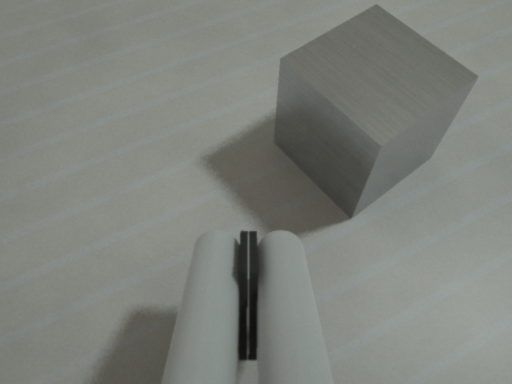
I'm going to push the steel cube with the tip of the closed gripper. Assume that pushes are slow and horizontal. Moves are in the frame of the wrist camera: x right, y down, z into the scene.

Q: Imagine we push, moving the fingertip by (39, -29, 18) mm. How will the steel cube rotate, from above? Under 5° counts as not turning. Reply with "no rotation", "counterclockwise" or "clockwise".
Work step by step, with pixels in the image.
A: The push goes from (248, 272) to (385, 161).
In the image, it goes mostly right.
The center of mass is at (363, 113). Projected to the push's height, it's at (366, 104).
The push's line passes below the center of mass.
Pushing right, below the center of mass, turns it counterclockwise.
Answer: counterclockwise

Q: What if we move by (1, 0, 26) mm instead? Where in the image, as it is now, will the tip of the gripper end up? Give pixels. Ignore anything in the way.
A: (254, 257)

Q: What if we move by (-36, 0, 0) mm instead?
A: (101, 272)

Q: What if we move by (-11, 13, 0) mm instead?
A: (202, 325)

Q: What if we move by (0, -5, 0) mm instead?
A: (248, 253)

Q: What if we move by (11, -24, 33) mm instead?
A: (285, 177)

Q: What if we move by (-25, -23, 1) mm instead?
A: (148, 179)

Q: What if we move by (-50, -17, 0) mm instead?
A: (45, 204)
